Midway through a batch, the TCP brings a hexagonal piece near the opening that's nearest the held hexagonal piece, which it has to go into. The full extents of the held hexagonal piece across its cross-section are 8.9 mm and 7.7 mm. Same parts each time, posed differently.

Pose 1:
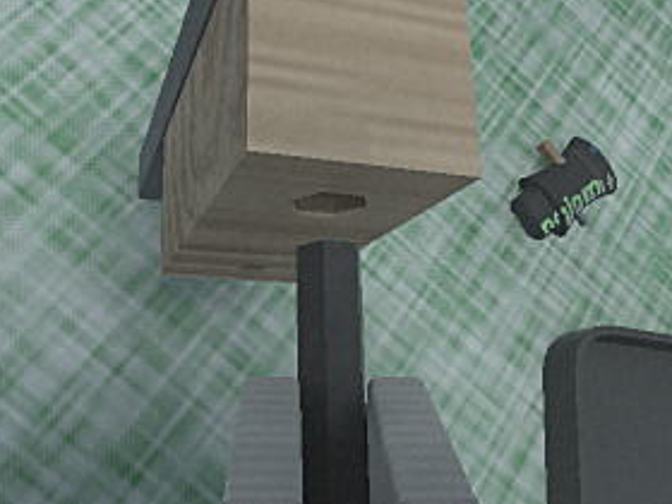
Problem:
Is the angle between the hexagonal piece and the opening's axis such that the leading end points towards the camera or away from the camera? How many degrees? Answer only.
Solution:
0°
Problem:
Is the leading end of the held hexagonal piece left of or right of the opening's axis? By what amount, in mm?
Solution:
0 mm
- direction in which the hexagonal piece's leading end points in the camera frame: [-0.01, -0.96, 0.28]

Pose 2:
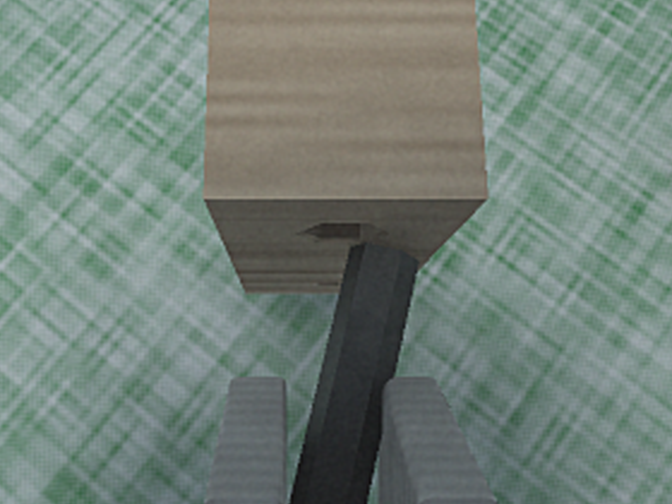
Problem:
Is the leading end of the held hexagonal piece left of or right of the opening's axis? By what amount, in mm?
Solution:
5 mm right
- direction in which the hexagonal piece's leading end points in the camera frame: [0.25, -0.94, 0.22]

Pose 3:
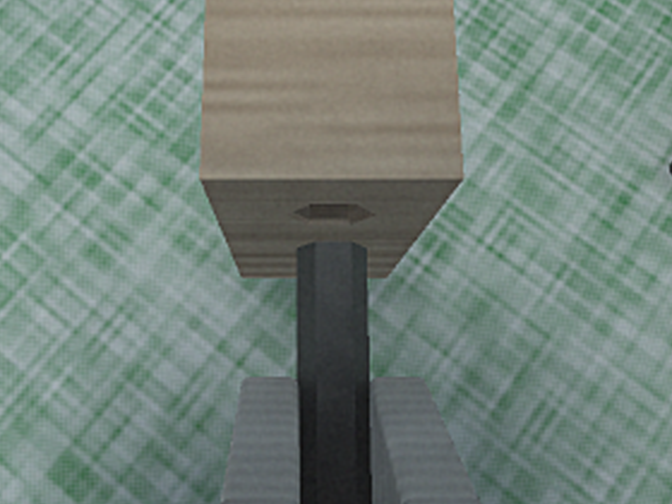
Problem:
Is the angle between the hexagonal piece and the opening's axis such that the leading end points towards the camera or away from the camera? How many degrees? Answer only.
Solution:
0°
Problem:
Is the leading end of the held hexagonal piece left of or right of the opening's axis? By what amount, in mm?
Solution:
0 mm
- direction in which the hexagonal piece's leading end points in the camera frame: [0.00, -0.97, 0.23]

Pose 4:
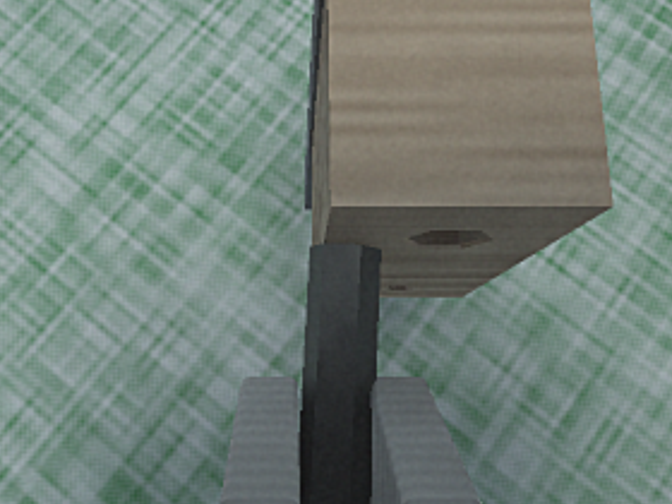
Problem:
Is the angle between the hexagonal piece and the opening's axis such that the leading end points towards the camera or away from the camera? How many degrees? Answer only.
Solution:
5° towards
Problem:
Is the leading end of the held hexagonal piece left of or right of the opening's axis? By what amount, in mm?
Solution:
12 mm left
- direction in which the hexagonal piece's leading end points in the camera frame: [0.06, -0.99, 0.15]
